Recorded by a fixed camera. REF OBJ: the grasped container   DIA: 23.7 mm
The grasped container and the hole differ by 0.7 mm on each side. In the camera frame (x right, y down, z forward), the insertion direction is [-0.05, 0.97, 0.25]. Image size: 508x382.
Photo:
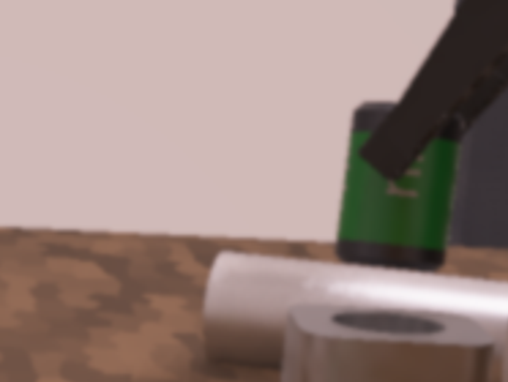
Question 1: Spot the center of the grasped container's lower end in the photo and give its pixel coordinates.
[387, 268]

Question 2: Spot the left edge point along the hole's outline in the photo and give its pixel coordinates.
[330, 317]

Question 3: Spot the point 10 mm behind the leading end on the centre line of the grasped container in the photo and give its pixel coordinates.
[393, 222]

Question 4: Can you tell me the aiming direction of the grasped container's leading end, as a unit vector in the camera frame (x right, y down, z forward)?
[-0.11, 0.99, 0.10]

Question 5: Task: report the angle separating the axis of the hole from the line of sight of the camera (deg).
80

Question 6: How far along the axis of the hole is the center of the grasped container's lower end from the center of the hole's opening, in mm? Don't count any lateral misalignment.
12.7 mm

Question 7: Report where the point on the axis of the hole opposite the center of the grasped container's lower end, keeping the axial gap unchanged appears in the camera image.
[394, 265]

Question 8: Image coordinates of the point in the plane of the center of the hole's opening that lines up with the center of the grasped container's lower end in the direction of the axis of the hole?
[381, 326]

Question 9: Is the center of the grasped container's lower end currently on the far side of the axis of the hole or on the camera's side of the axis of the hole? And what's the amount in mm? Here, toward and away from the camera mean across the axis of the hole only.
Hard to tell from this view: probably between 7.0 mm to the camera's side and 7.0 mm to the far side. A closer look or another angle would help.

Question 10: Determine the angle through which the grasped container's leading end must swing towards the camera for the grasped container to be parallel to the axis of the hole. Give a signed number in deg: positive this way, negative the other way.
-9

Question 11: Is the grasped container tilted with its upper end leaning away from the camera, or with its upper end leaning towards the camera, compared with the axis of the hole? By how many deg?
9 degrees away
